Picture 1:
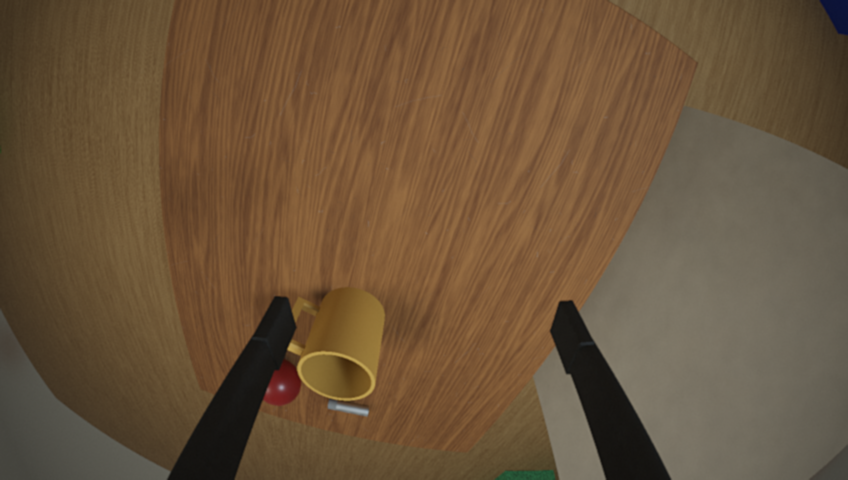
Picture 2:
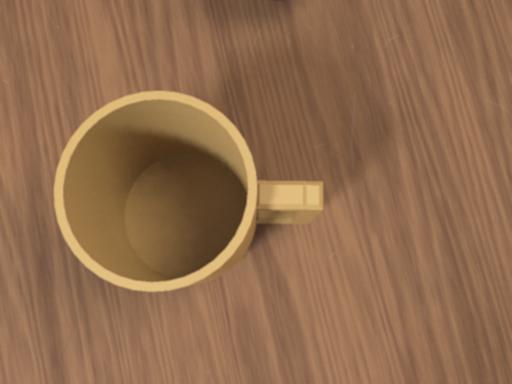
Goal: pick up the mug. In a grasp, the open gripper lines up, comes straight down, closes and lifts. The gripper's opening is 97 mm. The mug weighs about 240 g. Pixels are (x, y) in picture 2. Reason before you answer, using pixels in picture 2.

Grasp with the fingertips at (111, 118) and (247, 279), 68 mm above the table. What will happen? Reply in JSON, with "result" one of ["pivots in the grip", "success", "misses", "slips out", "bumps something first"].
Way in: clear.
The fingers overlap it by 33 mm from their tips.
Width at the pads: 77 mm
Once gripped, the pads press on it head-on.
Weight: about 240 g
Center of mass: (189, 206), 5 mm horizontally from the middle of where it's gripped
The pads can hold that.
Answer: {"result": "success"}
